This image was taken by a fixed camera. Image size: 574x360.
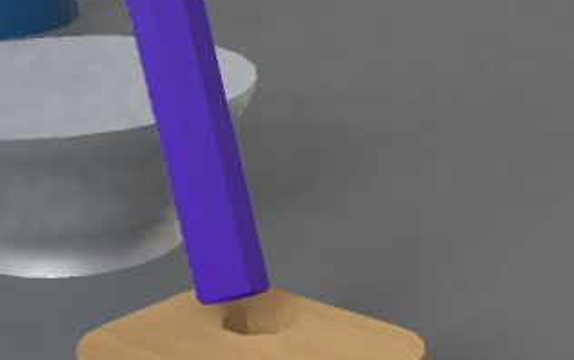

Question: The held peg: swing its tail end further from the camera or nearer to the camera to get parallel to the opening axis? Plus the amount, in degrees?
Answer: nearer, 19 degrees

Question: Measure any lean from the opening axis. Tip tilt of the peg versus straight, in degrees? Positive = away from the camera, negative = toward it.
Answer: -19°

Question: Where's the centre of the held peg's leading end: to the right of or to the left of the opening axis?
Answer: left

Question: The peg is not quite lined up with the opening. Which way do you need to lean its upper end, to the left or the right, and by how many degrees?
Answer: To the right, 8°

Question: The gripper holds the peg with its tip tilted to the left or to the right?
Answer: The tip is tilted to the right.

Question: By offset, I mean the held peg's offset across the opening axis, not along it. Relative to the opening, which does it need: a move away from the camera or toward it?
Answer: toward

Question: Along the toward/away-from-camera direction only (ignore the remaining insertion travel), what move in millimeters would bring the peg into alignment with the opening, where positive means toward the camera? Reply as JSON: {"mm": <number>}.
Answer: {"mm": 3}
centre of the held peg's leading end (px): x=234, y=298
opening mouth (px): x=260, y=320
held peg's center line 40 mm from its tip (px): x=178, y=60
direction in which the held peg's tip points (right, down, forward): [0.20, 0.97, 0.16]
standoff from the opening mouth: 3 mm
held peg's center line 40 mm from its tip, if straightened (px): x=211, y=62
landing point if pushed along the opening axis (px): x=236, y=315
